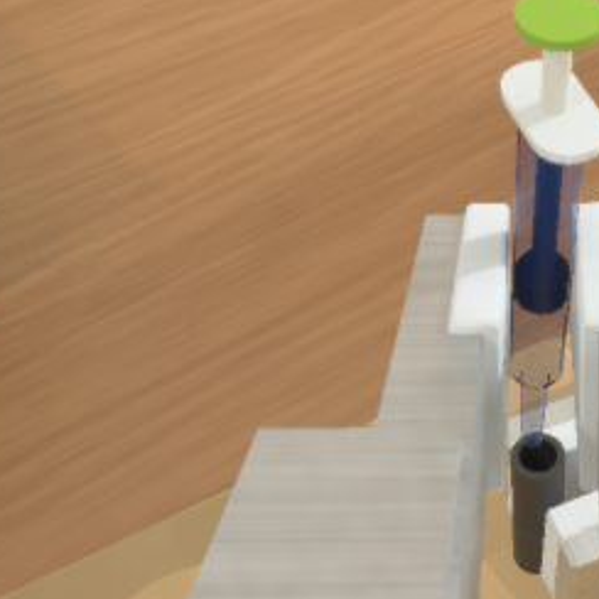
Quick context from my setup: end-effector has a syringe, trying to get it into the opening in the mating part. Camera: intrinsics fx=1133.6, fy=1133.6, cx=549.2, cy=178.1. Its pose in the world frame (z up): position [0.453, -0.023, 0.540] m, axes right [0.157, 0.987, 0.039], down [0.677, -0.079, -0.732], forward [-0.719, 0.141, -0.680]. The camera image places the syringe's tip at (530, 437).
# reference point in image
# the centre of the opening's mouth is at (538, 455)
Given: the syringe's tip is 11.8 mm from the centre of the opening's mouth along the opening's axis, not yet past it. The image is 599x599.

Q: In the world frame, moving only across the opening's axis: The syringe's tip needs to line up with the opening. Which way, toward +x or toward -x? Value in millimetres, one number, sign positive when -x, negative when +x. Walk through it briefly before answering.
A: Move to the right ≈ 1.3 mm, along [0.15, 0.99, 0.03]
Move away from the viewer ≈ 3.9 mm, along [-0.99, 0.15, 0.01]
x: 1.3 × 0.15 + 3.9 × -0.99 = -3.7 mm
Answer: 3.7
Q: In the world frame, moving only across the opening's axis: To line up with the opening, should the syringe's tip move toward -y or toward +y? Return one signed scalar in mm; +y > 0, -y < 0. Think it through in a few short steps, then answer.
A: Move to the right ≈ 1.3 mm, along [0.15, 0.99, 0.03]
Move away from the viewer ≈ 3.9 mm, along [-0.99, 0.15, 0.01]
y: 1.3 × 0.99 + 3.9 × 0.15 = 1.9 mm
Answer: 1.9
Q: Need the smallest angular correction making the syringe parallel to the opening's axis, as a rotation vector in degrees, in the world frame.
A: [2, -3, 0]
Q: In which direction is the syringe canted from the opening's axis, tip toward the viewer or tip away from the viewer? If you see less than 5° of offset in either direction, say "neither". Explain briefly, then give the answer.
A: Tip at (530, 437)
50 mm back along its center line: (543, 260)
If it were straight, that would be at (530, 247)
The difference has a component of 13.0 px toward the viewer
At about 4.98 px/mm, that's 13.0 / 4.98 = 2.6 mm
Its back end leans asin(2.6 / 50) = 3° that way, so its tip points away from the viewer
Answer: neither
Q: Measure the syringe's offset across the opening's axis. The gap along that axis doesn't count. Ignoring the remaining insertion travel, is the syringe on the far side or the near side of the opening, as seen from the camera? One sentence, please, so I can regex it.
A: It is on the near side.
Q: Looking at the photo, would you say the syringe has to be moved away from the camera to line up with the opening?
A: Yes
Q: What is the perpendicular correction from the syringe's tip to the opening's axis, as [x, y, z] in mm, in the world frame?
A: [-3.7, 1.9, 0.1]
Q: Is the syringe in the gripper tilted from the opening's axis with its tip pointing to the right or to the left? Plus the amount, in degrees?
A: left, 2°
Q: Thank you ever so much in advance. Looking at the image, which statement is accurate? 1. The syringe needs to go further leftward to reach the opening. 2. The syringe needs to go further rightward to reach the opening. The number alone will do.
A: 2
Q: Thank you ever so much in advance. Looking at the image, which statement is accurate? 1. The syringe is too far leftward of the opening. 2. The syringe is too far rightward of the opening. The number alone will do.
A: 1
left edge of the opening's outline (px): (518, 455)
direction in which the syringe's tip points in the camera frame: [-0.05, 0.69, 0.72]
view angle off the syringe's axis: 31°
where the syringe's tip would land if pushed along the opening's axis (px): (530, 473)
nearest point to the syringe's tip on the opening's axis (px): (538, 419)
